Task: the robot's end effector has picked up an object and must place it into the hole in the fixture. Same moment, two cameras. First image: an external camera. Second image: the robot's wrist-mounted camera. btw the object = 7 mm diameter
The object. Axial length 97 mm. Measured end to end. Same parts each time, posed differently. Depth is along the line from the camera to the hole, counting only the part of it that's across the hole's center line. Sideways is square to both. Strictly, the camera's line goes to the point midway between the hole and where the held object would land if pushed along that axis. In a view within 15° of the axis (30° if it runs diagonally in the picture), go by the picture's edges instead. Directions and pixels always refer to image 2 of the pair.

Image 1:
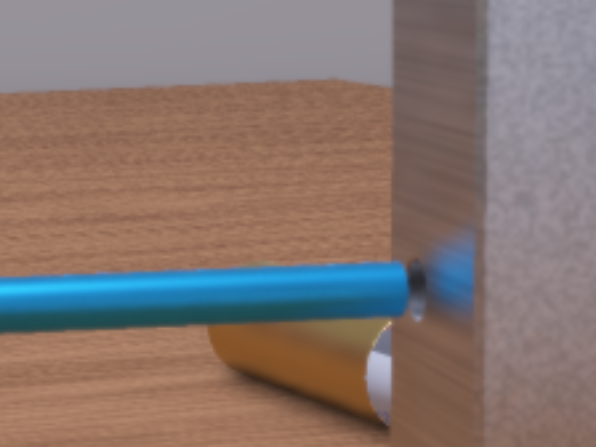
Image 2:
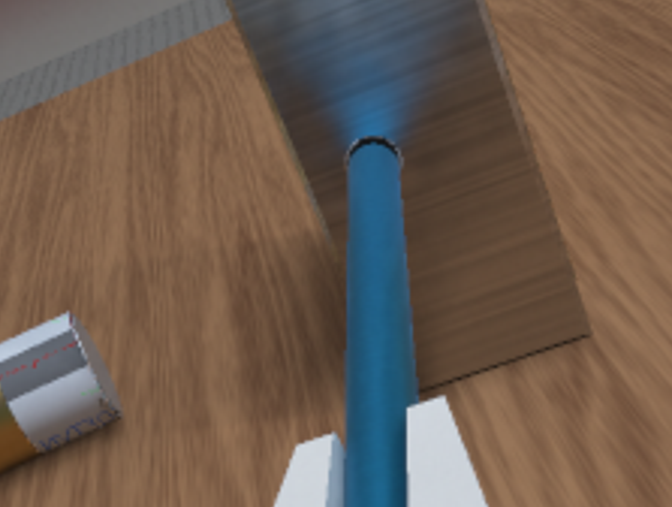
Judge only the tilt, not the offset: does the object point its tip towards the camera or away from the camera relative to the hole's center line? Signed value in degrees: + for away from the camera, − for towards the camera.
0

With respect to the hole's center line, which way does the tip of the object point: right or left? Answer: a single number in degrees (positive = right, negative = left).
0

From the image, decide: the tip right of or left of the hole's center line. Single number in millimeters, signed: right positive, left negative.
0.0

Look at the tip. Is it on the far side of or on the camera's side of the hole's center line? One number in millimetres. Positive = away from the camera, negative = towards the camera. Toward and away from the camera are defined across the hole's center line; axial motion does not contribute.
0.0
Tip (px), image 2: (373, 168)
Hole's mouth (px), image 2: (373, 163)

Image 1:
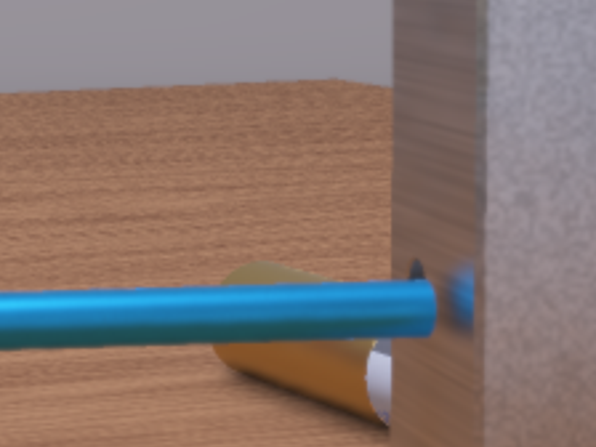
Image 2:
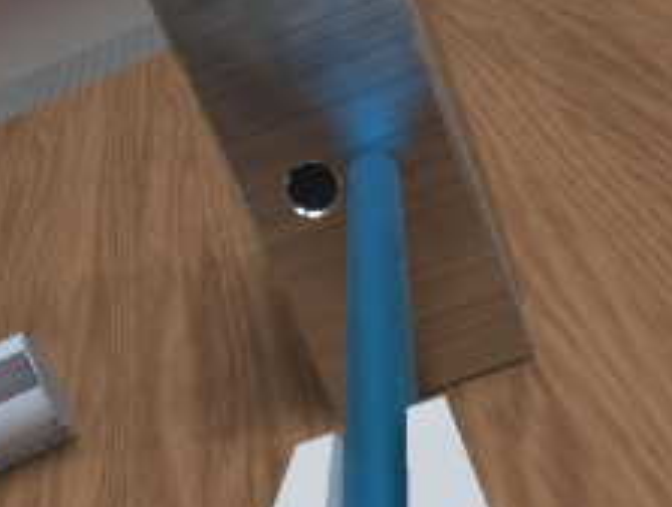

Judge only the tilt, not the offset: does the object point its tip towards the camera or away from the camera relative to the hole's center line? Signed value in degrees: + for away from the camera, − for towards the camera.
1

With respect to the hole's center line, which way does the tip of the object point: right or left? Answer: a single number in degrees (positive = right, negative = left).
0

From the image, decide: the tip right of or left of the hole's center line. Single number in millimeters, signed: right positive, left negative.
8.5

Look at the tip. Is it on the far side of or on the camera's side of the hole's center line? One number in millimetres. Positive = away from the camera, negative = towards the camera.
-2.5
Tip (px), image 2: (373, 177)
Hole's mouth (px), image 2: (312, 188)

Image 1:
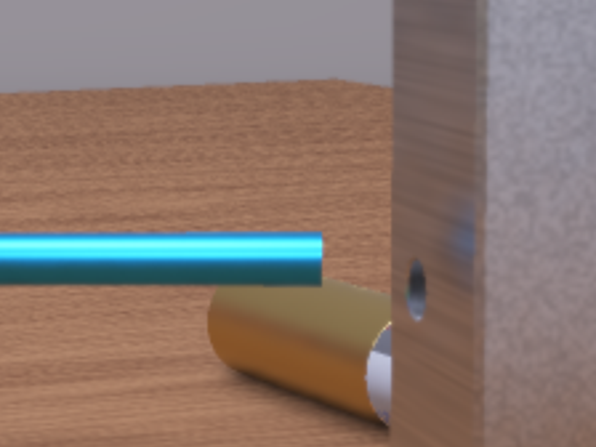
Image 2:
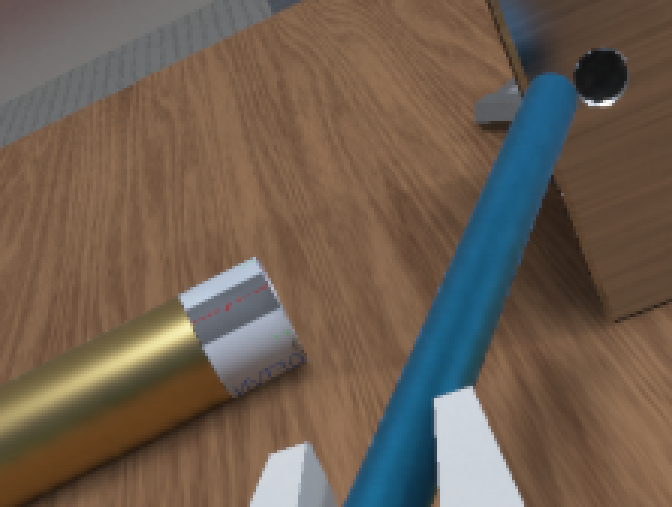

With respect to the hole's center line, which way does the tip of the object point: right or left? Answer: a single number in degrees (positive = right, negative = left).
18

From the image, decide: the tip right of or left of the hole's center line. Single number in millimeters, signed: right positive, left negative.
-7.1
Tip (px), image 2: (551, 99)
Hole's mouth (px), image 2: (600, 76)

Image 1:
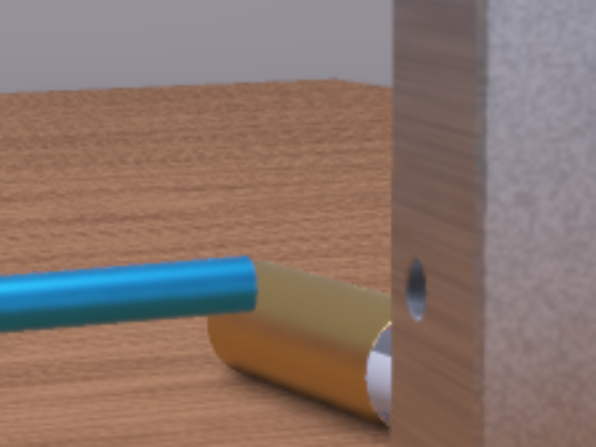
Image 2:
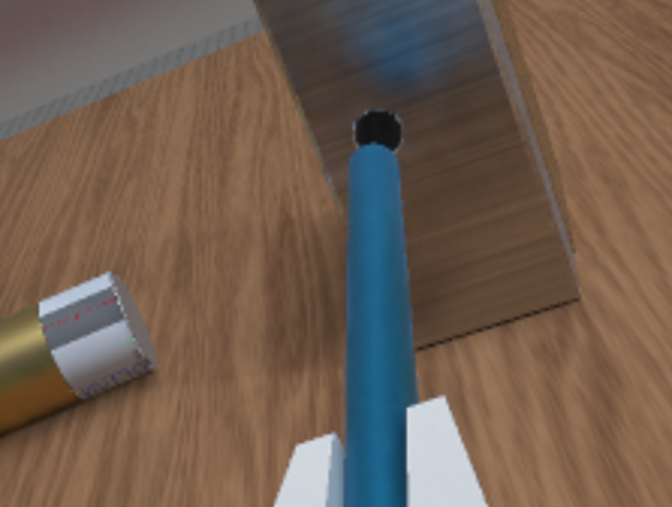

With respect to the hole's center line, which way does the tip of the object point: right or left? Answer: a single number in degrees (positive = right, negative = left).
-4

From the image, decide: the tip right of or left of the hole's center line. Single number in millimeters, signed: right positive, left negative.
0.2

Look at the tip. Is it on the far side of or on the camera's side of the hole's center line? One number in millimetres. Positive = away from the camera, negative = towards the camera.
-2.1
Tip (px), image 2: (373, 168)
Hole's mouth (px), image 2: (378, 134)
